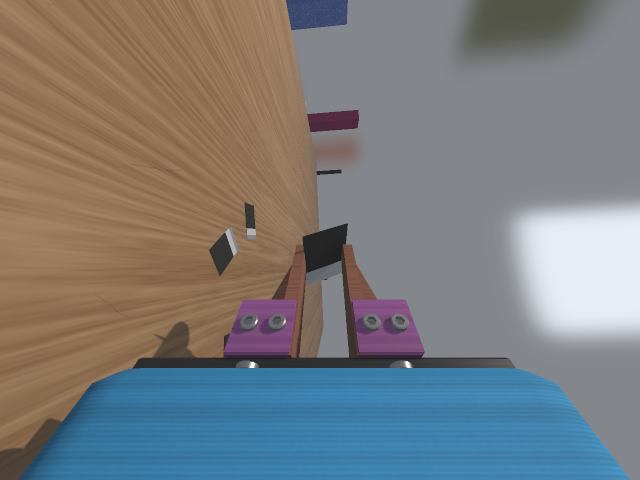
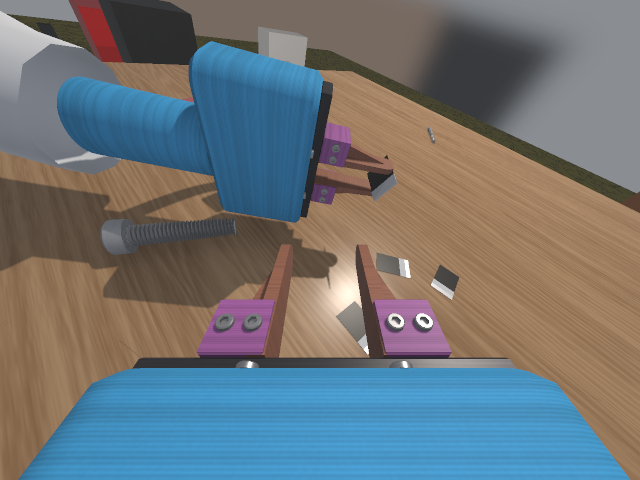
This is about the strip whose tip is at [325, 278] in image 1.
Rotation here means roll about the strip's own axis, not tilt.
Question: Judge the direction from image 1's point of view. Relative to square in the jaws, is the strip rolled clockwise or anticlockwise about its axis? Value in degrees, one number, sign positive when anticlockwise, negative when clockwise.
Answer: 25
